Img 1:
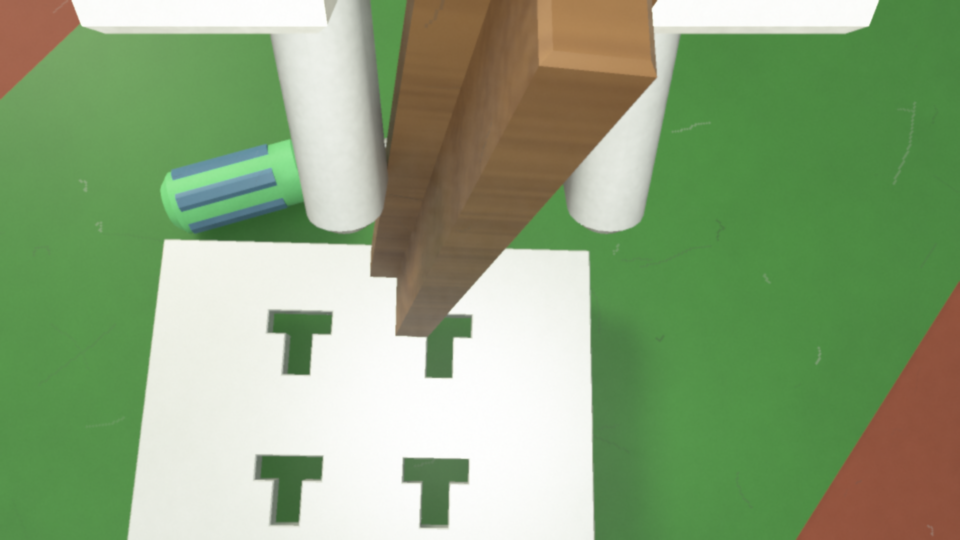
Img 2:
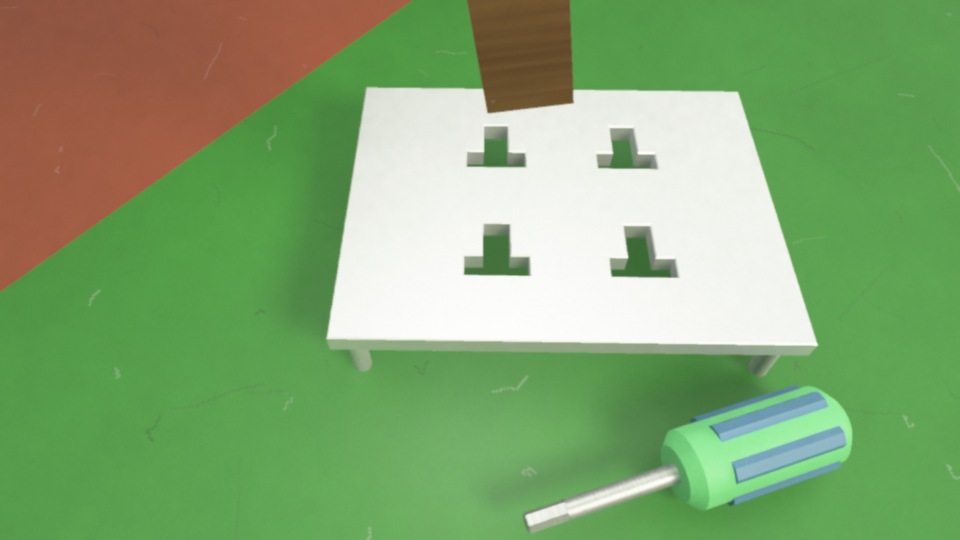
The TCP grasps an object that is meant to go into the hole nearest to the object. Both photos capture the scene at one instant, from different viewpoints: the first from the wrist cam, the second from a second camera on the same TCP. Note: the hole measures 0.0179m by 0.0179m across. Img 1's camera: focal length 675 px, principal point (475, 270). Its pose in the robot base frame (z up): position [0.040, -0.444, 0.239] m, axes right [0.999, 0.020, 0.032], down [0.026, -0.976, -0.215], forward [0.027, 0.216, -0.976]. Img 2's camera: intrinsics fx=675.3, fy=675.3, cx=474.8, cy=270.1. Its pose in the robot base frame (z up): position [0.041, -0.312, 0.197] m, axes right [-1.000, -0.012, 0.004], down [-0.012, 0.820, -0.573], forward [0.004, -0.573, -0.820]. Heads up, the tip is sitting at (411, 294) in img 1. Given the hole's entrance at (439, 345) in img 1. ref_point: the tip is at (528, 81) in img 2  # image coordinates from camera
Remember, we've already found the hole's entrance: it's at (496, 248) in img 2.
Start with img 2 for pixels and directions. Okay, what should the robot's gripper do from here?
Tilt the object's top 9° right, pivoting on its tip. Move the object 5 mm left and 3 mm farther from the camera. Then guide it straight in.

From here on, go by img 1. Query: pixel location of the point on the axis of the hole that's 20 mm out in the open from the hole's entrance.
(438, 337)

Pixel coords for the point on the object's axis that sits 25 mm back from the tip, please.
(426, 265)

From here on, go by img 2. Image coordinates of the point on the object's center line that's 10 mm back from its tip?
(523, 40)

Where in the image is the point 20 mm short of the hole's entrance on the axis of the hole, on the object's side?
(499, 200)

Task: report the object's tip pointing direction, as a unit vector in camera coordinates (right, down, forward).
[0.15, 0.55, 0.82]

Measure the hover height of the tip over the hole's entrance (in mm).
60

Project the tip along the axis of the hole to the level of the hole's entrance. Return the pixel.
(513, 258)

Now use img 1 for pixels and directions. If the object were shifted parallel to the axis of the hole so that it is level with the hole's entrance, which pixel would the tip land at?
(424, 333)

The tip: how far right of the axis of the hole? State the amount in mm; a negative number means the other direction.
-4

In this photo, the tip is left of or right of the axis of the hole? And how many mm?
4 mm left
